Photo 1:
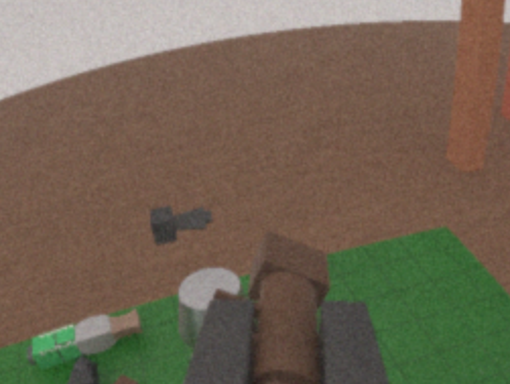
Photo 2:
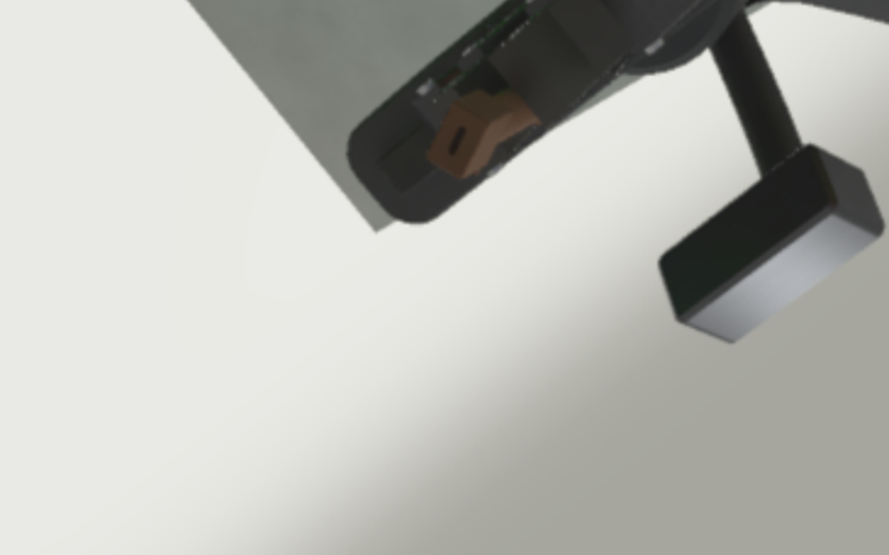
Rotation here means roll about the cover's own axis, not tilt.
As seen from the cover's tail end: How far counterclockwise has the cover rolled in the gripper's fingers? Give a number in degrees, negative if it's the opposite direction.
-23.0

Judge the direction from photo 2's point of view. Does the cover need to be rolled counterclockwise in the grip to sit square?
No

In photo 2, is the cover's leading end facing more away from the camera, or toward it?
Toward

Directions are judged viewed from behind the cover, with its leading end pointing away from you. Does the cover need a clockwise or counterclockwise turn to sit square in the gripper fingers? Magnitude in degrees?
Counterclockwise, 23.0°
